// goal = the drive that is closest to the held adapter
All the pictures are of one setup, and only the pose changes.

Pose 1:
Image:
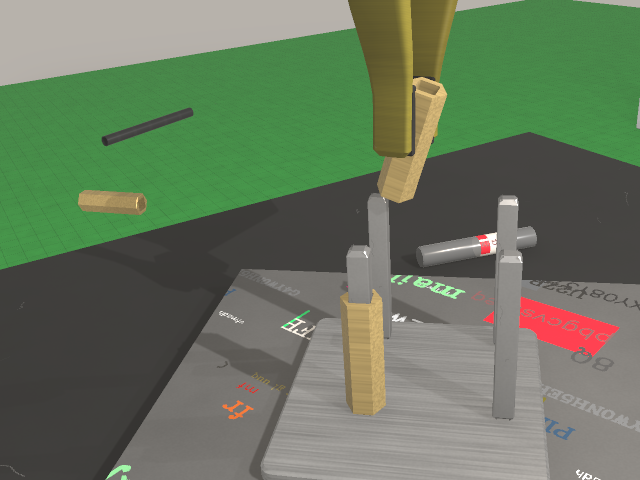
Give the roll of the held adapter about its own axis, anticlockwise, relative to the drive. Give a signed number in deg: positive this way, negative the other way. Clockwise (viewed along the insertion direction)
-9.4

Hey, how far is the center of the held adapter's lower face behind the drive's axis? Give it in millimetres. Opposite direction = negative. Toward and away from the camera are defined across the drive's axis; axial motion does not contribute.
-3

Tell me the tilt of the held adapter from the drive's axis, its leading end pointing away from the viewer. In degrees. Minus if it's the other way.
13.9
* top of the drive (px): (377, 195)

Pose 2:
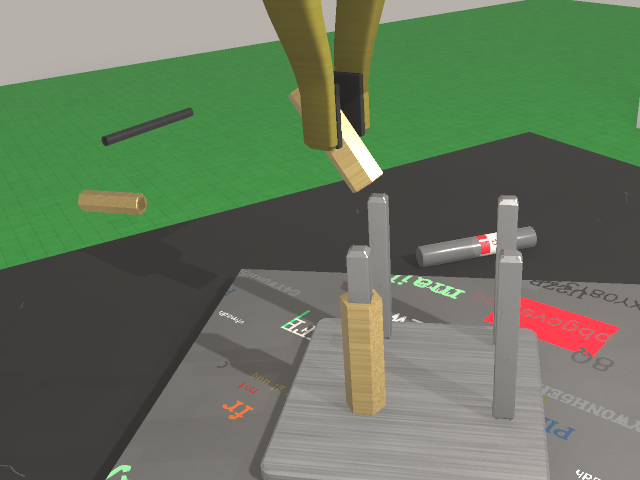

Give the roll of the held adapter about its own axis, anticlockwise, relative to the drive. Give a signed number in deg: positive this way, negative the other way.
-0.5

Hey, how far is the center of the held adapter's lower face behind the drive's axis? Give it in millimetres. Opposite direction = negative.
2

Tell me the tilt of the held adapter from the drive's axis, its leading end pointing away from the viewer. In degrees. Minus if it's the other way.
-16.1
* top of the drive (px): (377, 195)

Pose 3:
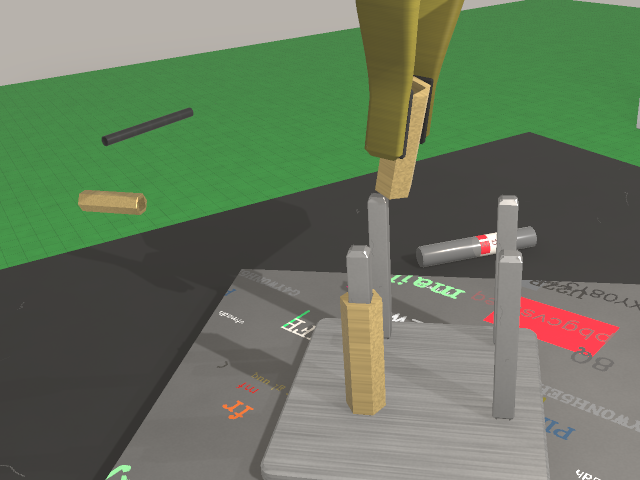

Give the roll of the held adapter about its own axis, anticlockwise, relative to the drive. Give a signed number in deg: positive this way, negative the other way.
-33.4

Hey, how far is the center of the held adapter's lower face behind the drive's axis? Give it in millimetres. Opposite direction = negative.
0

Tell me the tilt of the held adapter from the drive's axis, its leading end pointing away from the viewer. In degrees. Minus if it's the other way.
17.6
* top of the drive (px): (377, 195)

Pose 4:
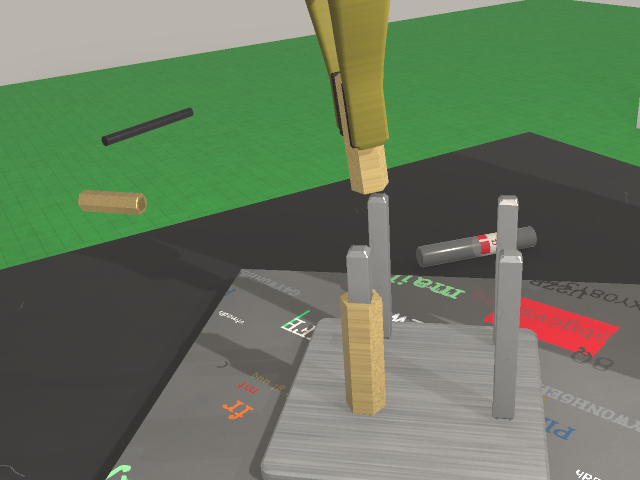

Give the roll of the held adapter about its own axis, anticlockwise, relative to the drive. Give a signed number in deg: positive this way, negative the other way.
19.7

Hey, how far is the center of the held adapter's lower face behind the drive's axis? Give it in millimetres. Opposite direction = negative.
2

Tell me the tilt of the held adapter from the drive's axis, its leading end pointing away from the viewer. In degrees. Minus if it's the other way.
2.5
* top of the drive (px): (377, 195)

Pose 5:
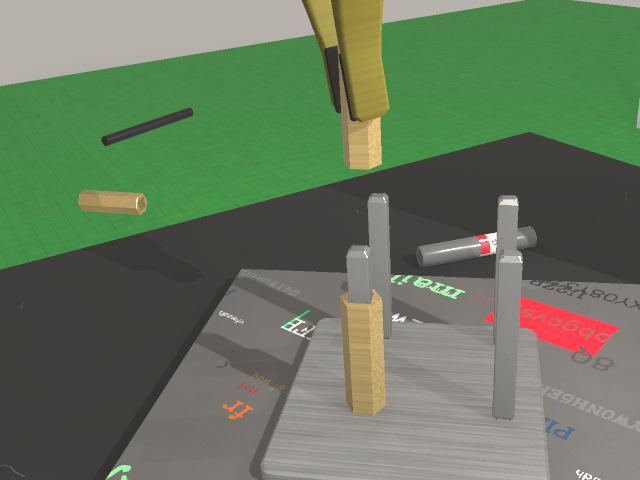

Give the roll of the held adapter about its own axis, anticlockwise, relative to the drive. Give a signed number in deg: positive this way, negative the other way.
-1.4

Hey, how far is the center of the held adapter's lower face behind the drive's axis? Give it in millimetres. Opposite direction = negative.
1

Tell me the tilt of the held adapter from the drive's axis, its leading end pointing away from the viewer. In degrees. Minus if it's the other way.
0.0
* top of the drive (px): (377, 195)

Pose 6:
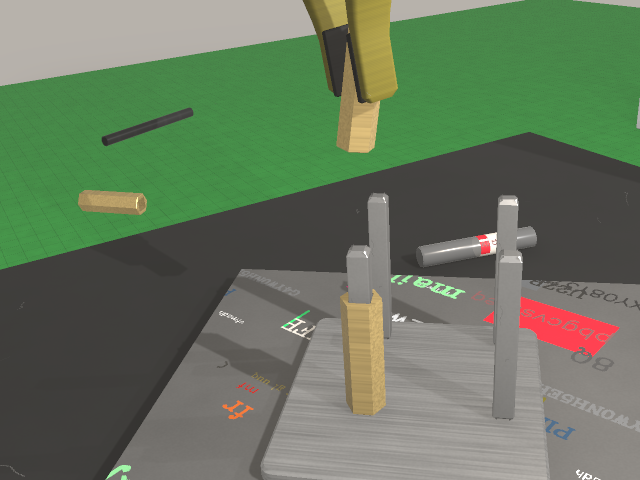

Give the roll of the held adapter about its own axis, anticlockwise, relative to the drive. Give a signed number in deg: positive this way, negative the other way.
19.0

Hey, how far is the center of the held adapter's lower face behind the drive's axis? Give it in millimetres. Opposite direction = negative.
1

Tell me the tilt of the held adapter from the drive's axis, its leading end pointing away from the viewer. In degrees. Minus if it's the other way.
0.2
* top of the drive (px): (377, 195)
